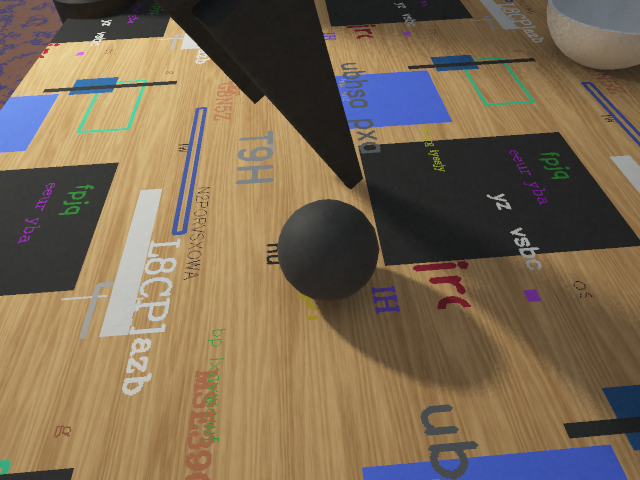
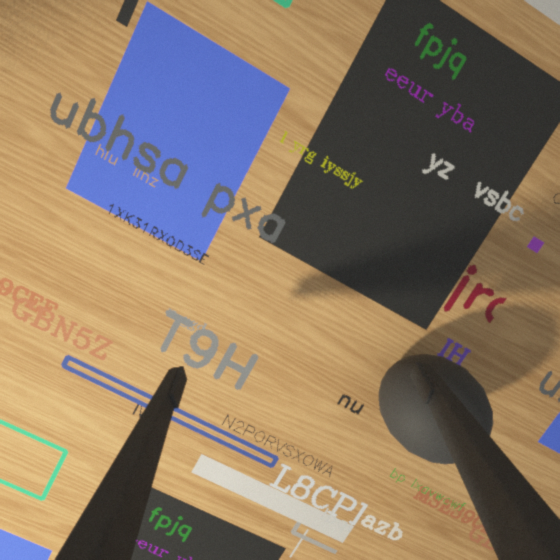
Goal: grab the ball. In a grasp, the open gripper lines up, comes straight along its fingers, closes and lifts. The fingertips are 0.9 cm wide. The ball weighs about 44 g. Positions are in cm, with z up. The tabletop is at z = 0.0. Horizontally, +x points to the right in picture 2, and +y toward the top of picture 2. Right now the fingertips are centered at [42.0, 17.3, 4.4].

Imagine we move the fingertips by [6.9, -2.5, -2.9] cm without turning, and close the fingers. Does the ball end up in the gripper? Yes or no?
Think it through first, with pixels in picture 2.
Open fingertips: [328, 389] and [505, 386]
Their height above the table: 1.6 cm
Way in: clear.
The fingers overlap it by 3.7 cm from their tips.
Width at the pads: 5.2 cm
Once gripped, the pads press on it head-on.
Weight: about 44 g
Center of mass: [430, 404]
The pads can hold that.
Answer: Yes
